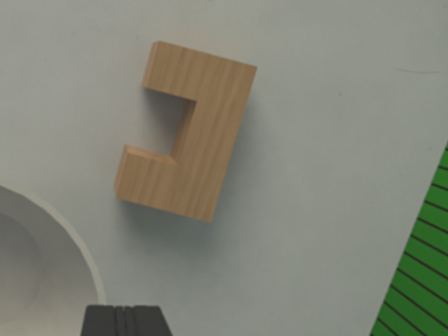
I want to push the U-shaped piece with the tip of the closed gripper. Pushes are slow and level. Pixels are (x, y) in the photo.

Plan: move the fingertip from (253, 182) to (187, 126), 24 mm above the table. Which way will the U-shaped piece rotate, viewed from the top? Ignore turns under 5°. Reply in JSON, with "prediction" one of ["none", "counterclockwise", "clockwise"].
{"prediction": "none"}
